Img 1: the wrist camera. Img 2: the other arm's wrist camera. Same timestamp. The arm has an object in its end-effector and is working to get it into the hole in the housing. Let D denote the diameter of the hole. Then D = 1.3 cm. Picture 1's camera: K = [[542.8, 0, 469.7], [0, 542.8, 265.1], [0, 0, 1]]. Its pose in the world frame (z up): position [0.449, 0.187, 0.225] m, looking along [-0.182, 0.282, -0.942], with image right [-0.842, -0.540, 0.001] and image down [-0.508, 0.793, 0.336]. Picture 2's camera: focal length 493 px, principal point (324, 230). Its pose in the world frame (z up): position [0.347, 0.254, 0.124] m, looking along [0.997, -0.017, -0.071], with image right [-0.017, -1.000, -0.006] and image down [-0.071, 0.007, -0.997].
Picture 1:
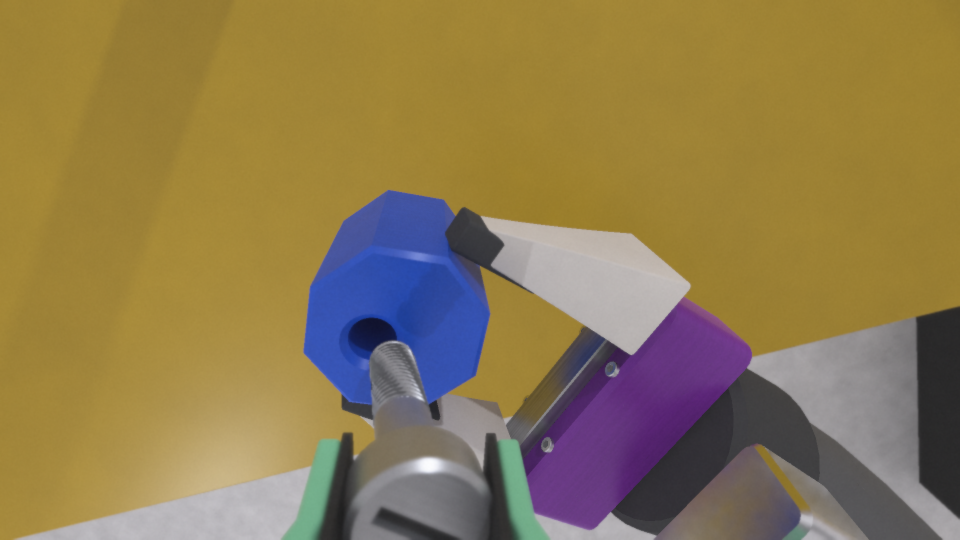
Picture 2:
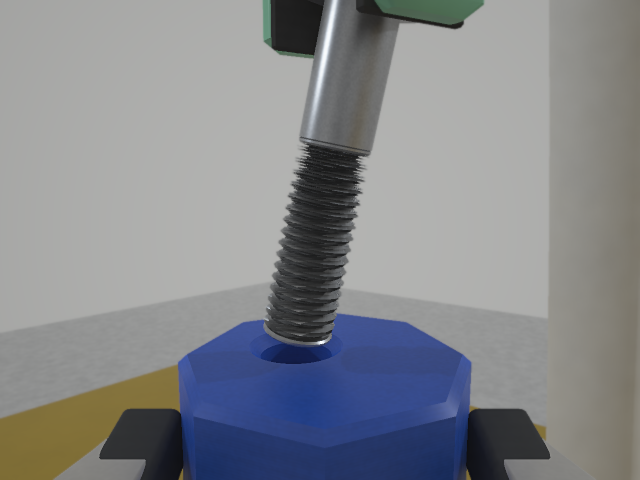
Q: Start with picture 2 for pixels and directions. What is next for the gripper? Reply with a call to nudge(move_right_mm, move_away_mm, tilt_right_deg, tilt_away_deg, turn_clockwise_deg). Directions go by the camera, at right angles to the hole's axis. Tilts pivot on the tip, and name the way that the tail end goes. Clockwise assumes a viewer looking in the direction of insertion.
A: nudge(-0.1, 6.2, -11, 3, 0)
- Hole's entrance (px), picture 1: (371, 343)
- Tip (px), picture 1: (392, 361)
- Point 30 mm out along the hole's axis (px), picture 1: (357, 413)
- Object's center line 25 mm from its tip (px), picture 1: (400, 406)
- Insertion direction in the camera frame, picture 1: [-0.07, -0.37, 0.93]
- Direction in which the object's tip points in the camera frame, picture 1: [-0.21, -0.22, 0.95]
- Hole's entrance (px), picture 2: (296, 344)
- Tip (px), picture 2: (297, 332)
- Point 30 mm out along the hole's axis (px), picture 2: (294, 178)
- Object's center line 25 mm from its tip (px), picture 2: (326, 187)
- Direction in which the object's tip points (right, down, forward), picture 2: [-0.20, 0.96, 0.18]
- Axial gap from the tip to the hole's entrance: 4.5 mm
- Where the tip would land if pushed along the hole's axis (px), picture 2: (297, 358)
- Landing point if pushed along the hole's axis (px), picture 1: (393, 352)
